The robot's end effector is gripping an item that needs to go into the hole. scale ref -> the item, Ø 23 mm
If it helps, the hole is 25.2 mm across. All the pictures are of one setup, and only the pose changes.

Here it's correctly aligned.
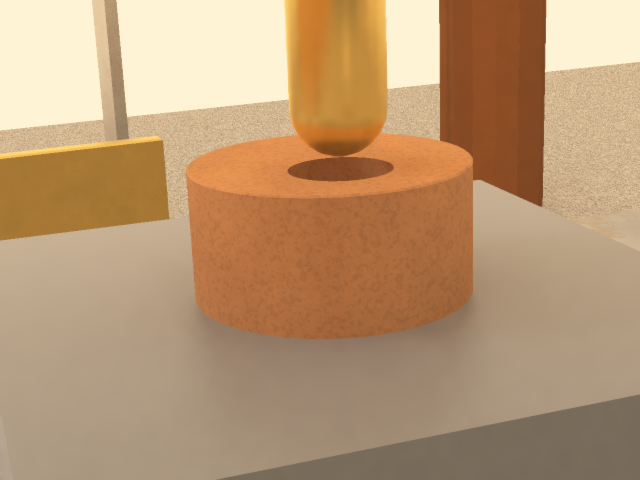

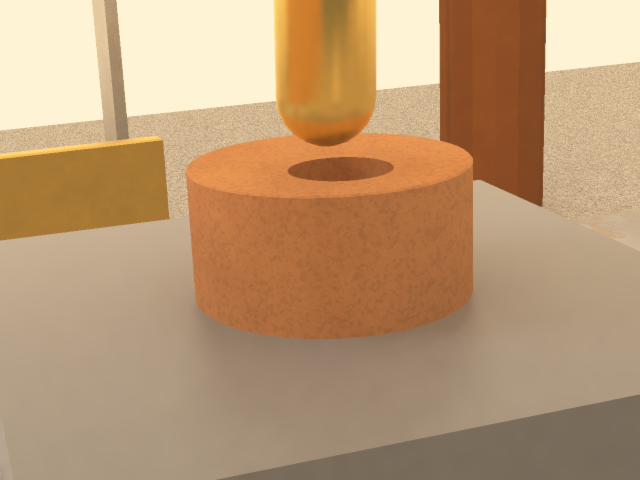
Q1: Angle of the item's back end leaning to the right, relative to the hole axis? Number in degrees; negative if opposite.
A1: 1
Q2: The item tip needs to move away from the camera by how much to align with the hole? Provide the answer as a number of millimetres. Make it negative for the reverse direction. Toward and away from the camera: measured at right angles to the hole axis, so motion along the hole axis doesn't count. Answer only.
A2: 4.7

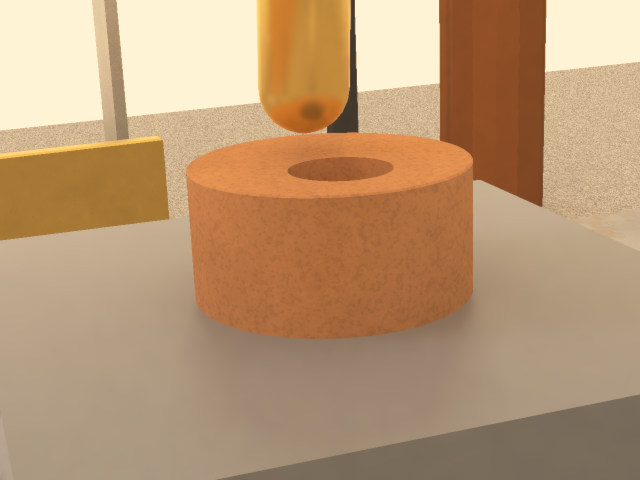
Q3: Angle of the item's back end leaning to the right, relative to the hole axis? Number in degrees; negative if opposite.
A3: 2
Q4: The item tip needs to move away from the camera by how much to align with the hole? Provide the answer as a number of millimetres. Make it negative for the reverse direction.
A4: -21.6

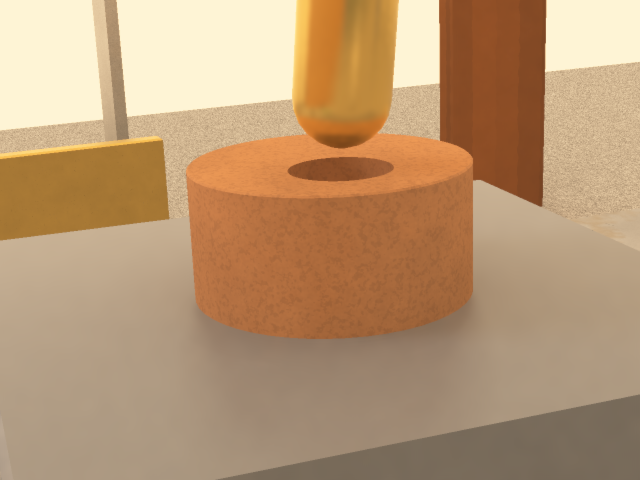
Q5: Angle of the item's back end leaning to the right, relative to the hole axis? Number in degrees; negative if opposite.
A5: 5
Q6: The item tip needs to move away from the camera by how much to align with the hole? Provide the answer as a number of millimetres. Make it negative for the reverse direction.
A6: 2.2

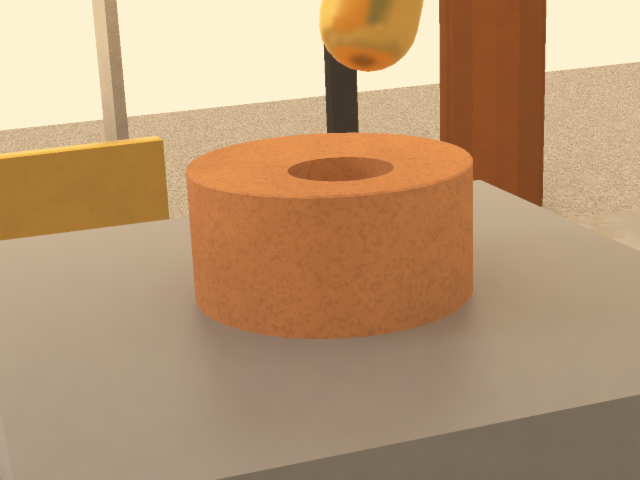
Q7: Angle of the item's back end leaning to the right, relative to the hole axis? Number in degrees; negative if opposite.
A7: 13
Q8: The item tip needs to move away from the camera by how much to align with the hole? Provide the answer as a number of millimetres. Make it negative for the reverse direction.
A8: -1.3

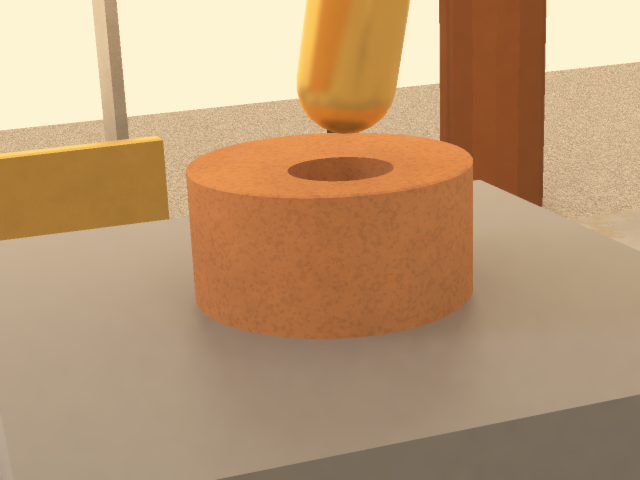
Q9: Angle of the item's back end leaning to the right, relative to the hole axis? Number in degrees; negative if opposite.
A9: 10
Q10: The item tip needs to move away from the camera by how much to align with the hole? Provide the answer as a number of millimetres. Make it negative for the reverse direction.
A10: 1.9

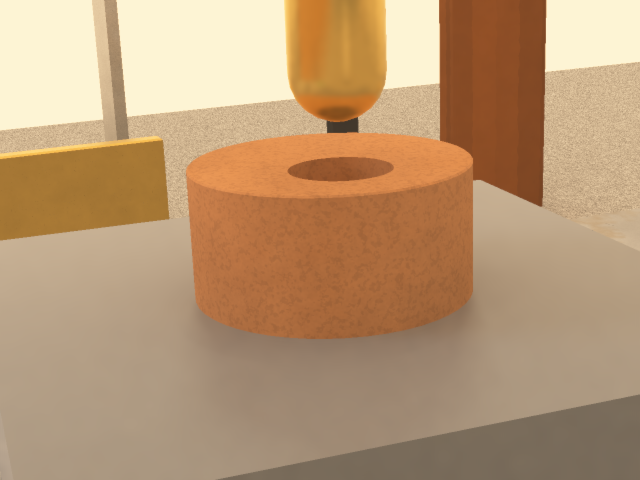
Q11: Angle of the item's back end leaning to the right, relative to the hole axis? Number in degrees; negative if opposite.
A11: 0
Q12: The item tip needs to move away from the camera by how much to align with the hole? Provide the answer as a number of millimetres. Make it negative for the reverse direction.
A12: -0.5

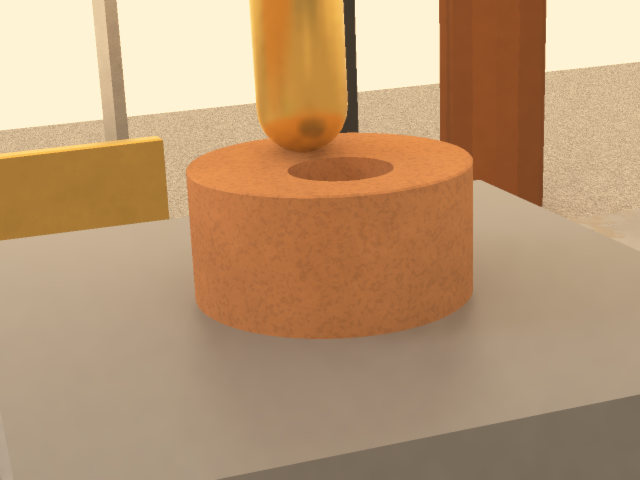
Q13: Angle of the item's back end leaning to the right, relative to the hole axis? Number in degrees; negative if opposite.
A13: -1
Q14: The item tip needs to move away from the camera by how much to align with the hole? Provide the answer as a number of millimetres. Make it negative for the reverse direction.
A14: -21.3
